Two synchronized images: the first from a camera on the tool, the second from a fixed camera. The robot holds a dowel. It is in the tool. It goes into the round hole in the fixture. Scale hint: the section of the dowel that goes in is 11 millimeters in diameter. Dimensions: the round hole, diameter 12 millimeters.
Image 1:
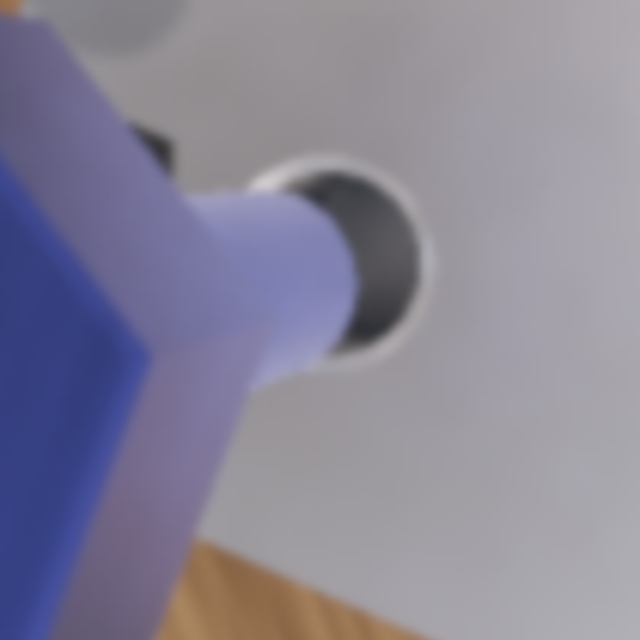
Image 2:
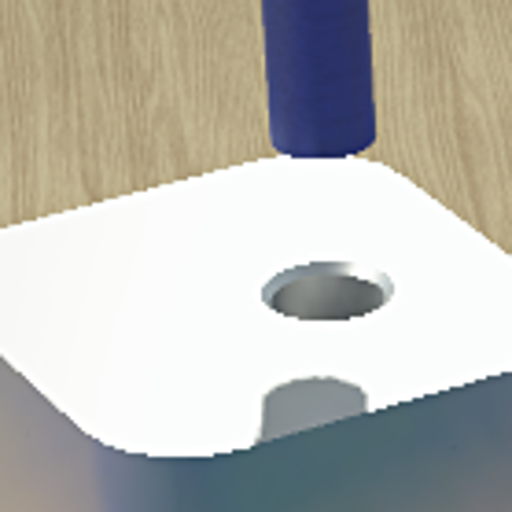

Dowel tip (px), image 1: (263, 283)
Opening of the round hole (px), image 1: (326, 264)
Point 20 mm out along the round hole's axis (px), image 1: (258, 282)
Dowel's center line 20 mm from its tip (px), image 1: (180, 303)
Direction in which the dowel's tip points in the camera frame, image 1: [0.26, 0.02, 0.97]
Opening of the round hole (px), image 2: (327, 290)
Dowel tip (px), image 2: (323, 137)
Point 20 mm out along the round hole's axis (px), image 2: (319, 115)
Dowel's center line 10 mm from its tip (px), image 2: (317, 47)
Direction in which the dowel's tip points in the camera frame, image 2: [0.03, 0.83, 0.55]
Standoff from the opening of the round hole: 17.5 mm
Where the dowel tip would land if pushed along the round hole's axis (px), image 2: (330, 290)
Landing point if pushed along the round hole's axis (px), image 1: (322, 267)
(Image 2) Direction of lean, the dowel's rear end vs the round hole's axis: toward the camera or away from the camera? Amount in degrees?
0.1° toward
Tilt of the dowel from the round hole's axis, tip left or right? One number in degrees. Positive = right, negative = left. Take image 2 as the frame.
0.6
